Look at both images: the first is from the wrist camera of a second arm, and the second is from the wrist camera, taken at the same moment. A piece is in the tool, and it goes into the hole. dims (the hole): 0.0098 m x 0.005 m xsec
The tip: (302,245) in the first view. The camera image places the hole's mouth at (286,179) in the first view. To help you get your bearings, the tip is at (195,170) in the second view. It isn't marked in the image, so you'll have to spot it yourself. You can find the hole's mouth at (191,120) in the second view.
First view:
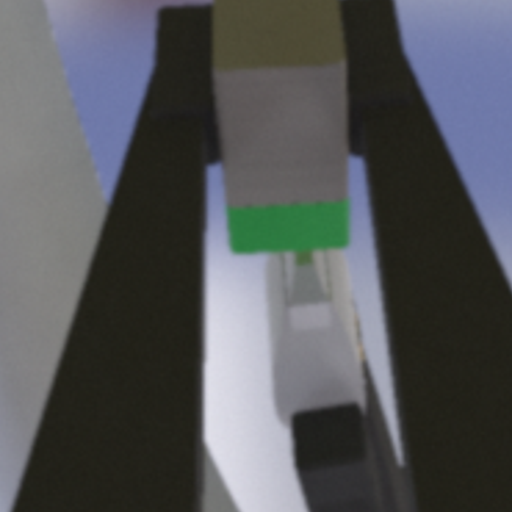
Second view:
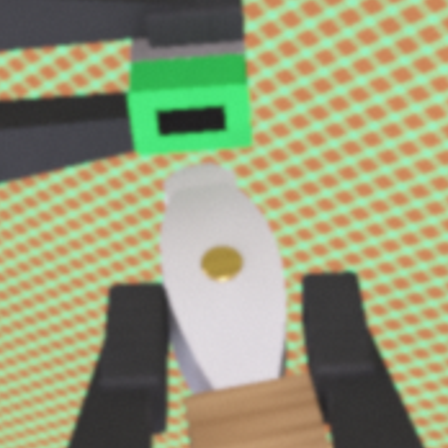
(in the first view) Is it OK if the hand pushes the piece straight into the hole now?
No. Swing the piece's rear end 2° left and 8° closer to the camera, pivoting on its tip. Shift the piece 1.4 mm left and 0.5 mm closer to the camera. Then push it straight in.
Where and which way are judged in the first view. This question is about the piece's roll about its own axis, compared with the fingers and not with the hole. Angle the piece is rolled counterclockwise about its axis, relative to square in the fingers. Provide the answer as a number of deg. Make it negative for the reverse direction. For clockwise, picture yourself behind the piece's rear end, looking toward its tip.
0
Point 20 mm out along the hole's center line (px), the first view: (293,306)
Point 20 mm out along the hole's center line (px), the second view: (193,232)
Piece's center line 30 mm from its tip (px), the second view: (239,363)
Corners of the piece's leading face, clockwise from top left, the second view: (179,167), (210,162), (211,173), (180,178)
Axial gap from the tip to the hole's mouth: 10.9 mm
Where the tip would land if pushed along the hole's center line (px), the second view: (194,113)
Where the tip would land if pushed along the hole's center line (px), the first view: (298,174)
